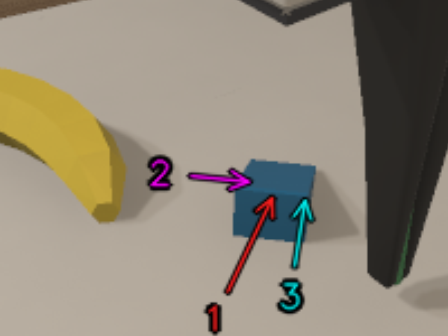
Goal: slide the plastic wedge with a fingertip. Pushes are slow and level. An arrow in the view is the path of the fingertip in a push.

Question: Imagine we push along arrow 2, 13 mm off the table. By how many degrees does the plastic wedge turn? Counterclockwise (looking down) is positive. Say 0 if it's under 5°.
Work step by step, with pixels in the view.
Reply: The push goes from (190, 176) to (248, 181).
In the view, it goes mostly right.
The center of mass is at (275, 195). Projected to the push's height, it's at (275, 184).
The push's line passes through the center of mass.
Pushing right, through the center of mass, slides it with almost no turn.
Answer: 0
